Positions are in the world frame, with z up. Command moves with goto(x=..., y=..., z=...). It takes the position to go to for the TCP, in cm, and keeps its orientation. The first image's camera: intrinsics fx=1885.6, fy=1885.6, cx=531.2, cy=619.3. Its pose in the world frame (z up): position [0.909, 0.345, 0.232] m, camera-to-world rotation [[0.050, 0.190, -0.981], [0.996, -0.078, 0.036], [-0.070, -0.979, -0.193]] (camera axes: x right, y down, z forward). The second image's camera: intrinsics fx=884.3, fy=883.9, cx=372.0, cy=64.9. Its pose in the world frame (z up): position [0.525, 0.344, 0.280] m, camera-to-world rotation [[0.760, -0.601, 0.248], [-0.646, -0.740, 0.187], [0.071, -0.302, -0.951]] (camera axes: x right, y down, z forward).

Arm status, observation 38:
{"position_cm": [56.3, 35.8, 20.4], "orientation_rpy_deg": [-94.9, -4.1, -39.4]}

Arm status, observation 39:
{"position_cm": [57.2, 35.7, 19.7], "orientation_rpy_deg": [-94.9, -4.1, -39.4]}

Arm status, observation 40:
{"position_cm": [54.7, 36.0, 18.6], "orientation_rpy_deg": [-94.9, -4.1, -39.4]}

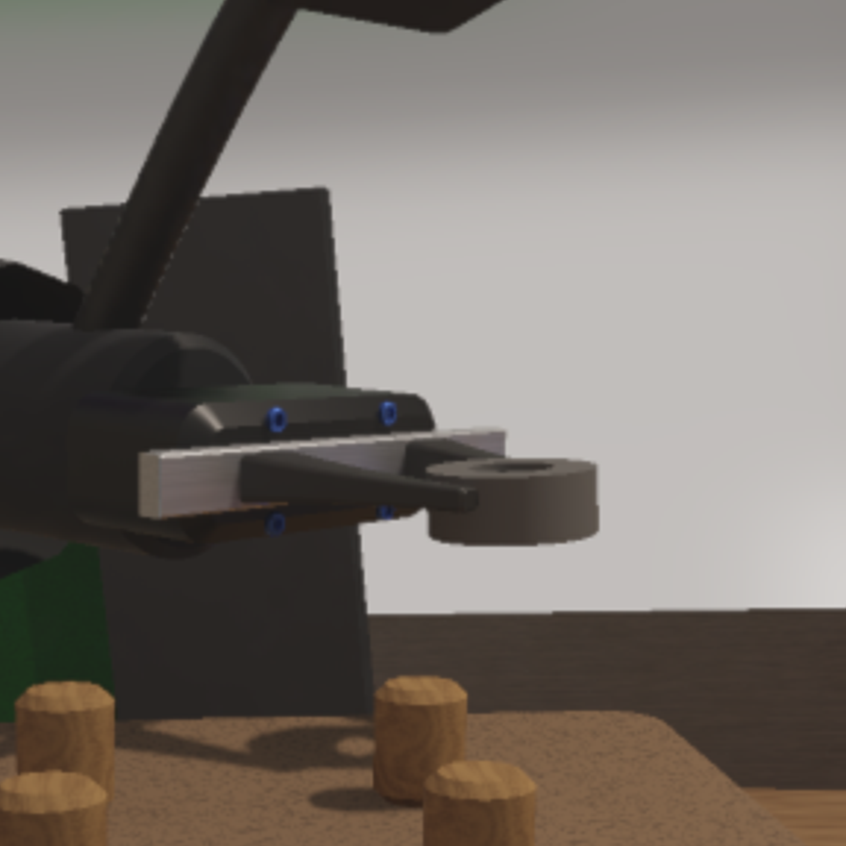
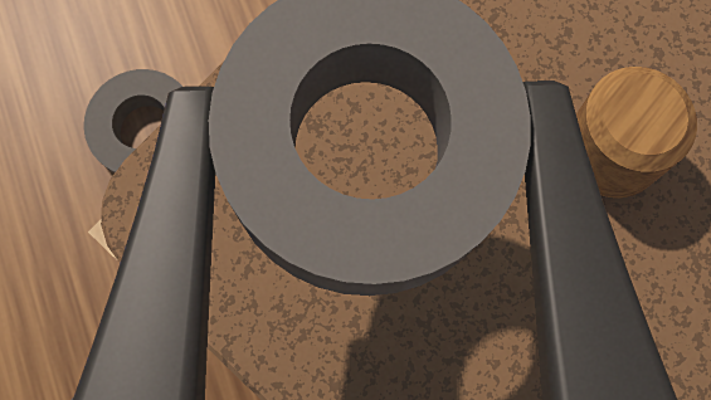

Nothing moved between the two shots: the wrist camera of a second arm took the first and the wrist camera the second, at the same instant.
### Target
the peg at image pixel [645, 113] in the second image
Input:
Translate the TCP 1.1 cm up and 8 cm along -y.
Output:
goto(x=54.7, y=28.0, z=19.7)
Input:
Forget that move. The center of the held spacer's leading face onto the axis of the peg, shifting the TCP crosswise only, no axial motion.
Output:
goto(x=58.5, y=34.3, z=18.8)
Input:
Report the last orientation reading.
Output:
[-94.9, -4.1, -39.4]
